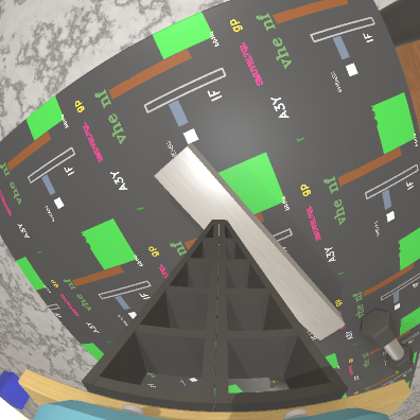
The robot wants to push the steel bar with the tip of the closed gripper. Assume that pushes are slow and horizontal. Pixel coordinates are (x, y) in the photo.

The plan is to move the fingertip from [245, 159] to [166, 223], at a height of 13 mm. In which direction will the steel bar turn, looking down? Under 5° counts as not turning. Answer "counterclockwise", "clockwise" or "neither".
counterclockwise
